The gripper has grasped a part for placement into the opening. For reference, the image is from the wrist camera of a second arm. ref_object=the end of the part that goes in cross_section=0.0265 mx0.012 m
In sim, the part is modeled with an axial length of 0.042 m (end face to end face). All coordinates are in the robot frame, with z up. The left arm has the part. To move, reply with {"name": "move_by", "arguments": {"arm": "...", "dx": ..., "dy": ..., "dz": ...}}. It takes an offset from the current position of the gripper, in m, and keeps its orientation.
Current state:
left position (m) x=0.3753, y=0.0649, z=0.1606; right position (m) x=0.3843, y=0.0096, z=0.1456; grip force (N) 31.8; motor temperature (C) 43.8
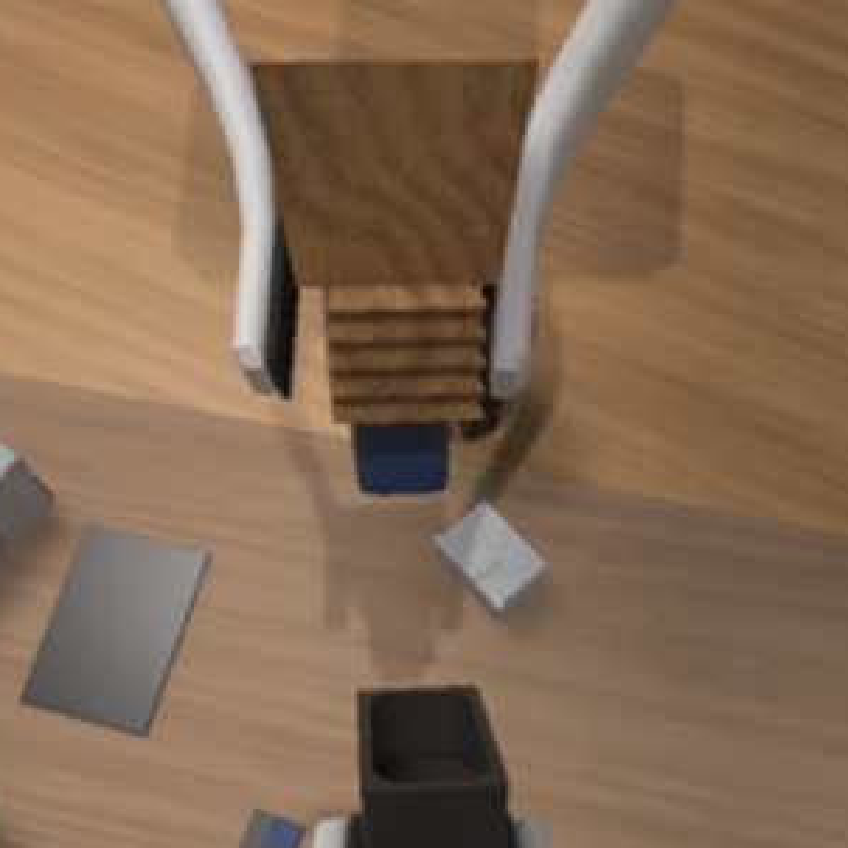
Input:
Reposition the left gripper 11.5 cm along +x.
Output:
{"name": "move_by", "arguments": {"arm": "left", "dx": 0.1150, "dy": 0.0000, "dz": 0.0000}}
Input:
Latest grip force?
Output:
31.8 N
